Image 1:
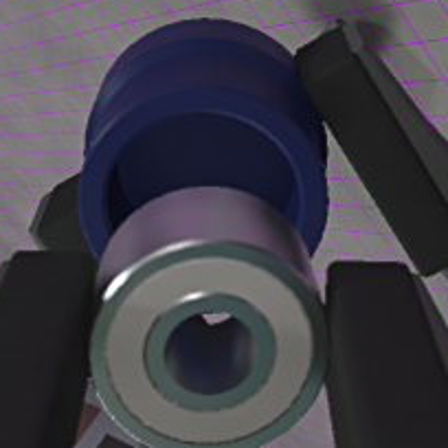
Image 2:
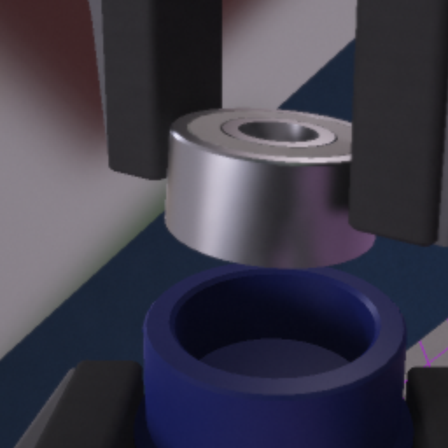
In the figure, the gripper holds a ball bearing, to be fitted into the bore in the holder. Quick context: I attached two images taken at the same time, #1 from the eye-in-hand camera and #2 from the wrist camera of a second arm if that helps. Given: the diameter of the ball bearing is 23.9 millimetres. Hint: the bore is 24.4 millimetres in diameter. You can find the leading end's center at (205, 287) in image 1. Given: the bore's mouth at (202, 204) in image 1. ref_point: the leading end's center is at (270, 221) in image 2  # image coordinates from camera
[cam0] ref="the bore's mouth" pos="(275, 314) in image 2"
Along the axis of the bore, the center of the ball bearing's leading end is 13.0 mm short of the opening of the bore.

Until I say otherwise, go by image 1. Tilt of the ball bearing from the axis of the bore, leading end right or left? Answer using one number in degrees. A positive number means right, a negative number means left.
-4
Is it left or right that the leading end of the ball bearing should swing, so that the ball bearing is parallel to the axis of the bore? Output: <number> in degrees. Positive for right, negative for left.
4
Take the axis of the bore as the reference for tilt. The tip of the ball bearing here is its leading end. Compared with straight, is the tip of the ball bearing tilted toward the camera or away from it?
The tip is tilted 2° away from the camera.
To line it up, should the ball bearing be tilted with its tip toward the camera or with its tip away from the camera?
Tilt it 2° with its tip toward the camera.
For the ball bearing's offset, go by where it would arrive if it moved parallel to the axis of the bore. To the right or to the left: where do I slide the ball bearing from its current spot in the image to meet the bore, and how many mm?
To the left, 0.8 mm
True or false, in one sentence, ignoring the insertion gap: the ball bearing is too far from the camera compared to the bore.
True, it is too far from the camera.
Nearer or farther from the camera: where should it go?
nearer
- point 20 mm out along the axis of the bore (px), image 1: (197, 310)
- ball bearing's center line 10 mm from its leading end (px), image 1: (210, 349)
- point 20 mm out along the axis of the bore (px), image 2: (277, 156)
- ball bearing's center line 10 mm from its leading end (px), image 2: (278, 136)
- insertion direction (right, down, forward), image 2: [-0.01, 0.98, 0.21]
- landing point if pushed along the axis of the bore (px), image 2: (269, 324)
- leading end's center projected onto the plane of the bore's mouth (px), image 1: (208, 221)
